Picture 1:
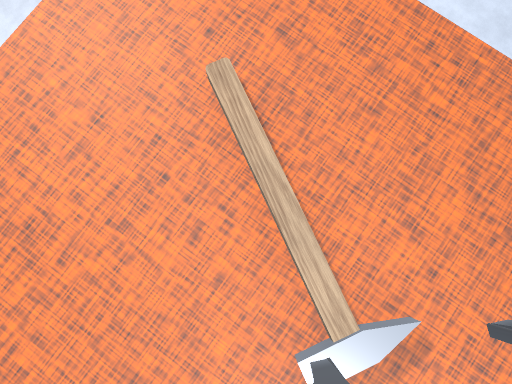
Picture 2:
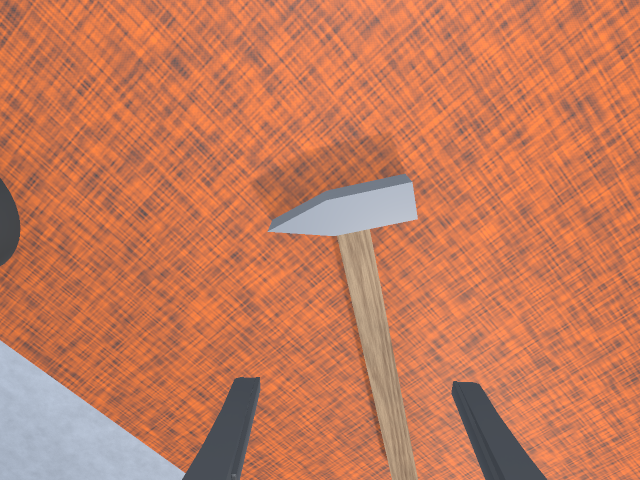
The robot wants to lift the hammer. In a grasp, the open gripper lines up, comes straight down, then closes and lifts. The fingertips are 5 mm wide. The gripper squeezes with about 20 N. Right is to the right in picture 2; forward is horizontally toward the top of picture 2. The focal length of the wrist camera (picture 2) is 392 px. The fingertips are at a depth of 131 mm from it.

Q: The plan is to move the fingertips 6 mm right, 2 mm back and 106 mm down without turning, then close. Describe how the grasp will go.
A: The fingers miss it, and close on air.

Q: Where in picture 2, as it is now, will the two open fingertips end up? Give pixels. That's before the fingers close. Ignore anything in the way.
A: [300, 259] and [410, 261]

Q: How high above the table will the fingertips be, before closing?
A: 21 mm

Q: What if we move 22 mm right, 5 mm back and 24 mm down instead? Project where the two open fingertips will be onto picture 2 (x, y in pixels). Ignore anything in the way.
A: [325, 352] and [487, 355]

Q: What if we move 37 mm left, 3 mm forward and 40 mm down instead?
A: [189, 309] and [338, 312]

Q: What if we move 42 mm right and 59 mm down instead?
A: [369, 296] and [505, 298]

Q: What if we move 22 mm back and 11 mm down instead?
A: [268, 408] and [436, 412]

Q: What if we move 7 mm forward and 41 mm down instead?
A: [275, 300] and [425, 303]

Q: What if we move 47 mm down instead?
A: [277, 308] and [421, 311]

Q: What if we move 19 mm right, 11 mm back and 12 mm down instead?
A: [317, 383] and [490, 387]

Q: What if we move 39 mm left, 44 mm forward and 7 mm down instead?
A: [132, 253] and [335, 256]
